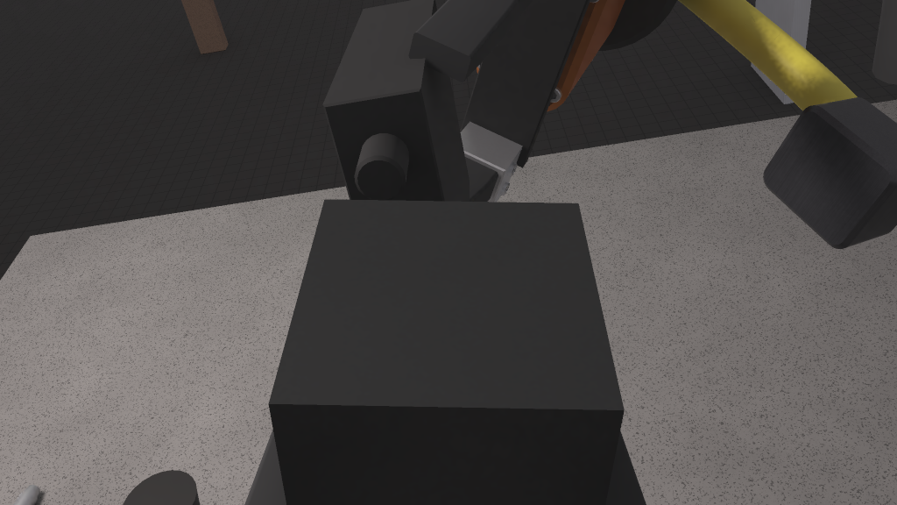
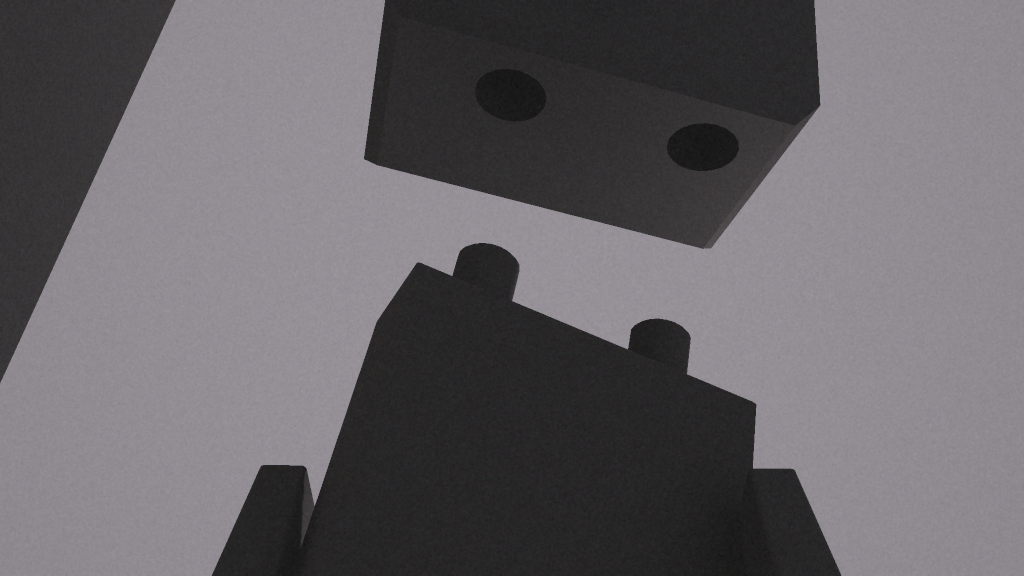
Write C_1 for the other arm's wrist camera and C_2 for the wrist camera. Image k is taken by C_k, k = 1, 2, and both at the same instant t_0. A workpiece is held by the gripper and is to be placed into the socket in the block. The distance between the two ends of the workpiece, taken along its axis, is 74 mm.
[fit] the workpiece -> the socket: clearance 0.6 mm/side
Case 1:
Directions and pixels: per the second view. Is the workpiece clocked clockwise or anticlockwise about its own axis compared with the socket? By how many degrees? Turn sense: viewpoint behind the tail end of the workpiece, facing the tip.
11 degrees clockwise
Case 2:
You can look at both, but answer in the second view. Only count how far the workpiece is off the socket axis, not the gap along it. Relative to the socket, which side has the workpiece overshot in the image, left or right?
Left
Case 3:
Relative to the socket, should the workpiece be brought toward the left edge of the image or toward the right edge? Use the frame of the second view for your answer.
It should be brought toward the right edge.
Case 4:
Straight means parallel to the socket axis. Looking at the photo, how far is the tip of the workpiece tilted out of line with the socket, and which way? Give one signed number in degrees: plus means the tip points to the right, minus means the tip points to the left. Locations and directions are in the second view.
3°
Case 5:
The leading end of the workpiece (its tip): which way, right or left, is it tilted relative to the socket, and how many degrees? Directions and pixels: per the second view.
Right, 3°
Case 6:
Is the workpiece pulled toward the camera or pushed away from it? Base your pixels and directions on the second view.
pushed
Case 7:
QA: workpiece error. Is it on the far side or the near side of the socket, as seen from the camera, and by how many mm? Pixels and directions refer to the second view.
Far side, 17 mm
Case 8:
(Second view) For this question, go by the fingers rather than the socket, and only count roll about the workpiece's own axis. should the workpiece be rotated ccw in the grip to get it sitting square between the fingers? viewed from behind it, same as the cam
yes
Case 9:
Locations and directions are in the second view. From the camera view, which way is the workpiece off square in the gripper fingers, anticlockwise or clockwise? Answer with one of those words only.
clockwise
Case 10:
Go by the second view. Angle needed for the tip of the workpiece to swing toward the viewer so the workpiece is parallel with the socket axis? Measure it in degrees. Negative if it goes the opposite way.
1
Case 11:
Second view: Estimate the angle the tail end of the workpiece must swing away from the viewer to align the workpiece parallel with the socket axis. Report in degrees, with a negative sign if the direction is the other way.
1
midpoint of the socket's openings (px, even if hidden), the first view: [492, 330]
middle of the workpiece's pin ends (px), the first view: [397, 249]
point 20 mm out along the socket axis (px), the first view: [489, 257]
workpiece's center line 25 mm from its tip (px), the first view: [406, 185]
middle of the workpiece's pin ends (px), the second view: [577, 297]
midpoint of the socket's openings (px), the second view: [607, 122]
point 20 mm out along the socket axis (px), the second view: [594, 237]
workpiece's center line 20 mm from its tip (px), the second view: [553, 421]
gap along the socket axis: 19 mm
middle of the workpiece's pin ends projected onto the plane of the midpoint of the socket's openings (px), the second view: [589, 196]
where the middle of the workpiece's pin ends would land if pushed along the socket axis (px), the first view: [389, 316]
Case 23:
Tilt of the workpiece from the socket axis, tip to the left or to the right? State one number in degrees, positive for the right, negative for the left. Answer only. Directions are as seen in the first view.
0
